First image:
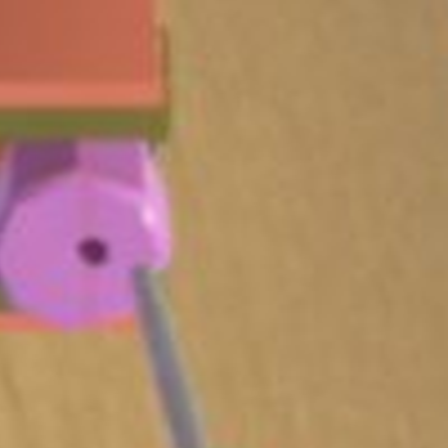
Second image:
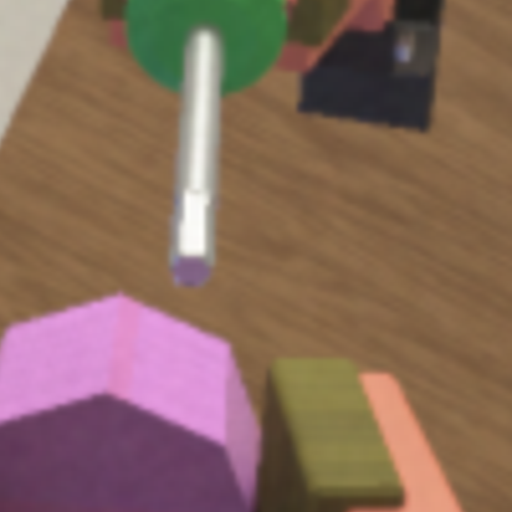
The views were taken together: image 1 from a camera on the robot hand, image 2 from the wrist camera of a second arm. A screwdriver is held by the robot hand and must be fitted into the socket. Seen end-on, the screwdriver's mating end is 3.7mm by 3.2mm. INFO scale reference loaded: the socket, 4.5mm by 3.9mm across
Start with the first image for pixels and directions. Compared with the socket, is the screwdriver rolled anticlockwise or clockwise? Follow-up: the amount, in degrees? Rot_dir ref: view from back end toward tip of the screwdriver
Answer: Can't tell exactly from this view: probably between 13 deg clockwise and 17 deg anticlockwise. I'd look again from closer, or from another side.

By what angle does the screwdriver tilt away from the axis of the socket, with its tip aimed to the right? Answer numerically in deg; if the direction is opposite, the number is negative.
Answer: -7

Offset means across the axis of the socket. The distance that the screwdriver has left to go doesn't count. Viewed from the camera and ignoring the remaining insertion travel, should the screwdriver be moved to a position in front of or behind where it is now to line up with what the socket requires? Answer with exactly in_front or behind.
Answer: behind

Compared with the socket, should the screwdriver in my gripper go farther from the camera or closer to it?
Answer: It should go farther from the camera.
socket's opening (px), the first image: (91, 253)
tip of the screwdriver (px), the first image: (143, 273)
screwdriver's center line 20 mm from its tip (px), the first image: (170, 370)
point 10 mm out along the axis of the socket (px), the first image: (92, 296)
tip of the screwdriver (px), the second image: (190, 270)
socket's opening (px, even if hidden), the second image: (121, 403)
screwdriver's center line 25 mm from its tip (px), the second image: (199, 125)
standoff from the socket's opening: 12.4 mm
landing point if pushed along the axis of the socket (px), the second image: (186, 341)
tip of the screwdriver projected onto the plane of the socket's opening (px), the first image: (140, 221)

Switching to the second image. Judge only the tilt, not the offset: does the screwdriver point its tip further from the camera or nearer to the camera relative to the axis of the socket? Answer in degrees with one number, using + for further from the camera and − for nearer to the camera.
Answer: 7

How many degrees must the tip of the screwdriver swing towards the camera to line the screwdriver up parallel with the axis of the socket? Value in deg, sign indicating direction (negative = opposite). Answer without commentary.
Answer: 7

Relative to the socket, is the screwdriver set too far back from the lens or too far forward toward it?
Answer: Too far forward toward the lens, 6.0 mm.

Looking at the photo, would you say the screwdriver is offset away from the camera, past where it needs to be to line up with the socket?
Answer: No
